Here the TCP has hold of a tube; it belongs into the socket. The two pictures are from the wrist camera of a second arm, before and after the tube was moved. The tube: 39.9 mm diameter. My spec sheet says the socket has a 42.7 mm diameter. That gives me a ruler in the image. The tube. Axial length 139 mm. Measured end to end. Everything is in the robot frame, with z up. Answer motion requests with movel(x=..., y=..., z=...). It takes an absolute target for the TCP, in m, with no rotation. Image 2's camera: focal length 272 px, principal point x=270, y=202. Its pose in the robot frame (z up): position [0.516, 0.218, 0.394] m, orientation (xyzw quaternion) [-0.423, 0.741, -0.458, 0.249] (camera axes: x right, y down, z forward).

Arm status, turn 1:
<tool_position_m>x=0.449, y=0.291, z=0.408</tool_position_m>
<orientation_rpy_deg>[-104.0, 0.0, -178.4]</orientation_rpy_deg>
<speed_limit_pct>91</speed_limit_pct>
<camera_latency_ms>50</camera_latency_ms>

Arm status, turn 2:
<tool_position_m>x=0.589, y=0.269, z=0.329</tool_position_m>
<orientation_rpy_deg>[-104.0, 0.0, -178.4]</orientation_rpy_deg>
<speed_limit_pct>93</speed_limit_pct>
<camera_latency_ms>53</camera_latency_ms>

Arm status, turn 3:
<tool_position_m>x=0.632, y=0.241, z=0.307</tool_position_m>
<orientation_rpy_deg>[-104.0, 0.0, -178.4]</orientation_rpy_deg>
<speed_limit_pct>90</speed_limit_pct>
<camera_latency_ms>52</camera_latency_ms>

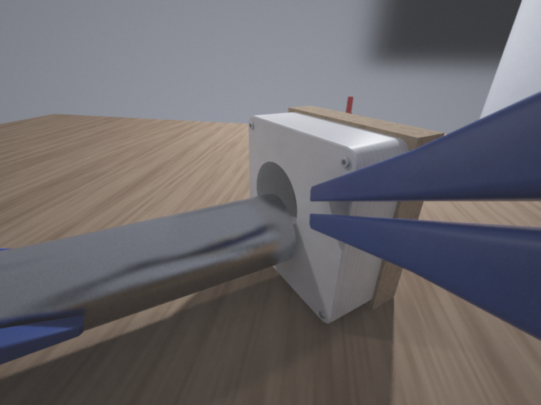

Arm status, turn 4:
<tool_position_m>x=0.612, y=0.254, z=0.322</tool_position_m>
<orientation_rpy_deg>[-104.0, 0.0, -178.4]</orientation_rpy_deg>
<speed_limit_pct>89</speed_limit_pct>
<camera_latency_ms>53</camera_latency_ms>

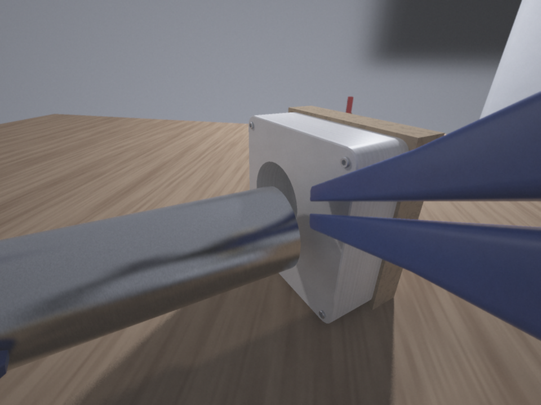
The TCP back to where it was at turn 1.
movel(x=0.449, y=0.291, z=0.408)
